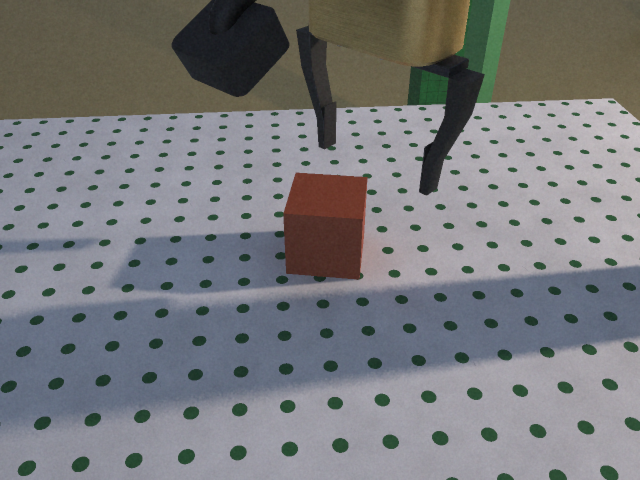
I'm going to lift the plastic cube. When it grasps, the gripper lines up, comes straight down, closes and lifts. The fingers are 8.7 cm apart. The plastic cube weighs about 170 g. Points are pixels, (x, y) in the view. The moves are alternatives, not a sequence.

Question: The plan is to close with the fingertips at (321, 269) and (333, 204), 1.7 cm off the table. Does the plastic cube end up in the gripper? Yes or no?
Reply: Yes

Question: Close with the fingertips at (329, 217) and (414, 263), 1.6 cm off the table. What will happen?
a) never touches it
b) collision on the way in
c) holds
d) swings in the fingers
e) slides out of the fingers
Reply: b

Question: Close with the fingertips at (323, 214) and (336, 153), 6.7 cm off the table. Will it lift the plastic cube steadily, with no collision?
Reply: No
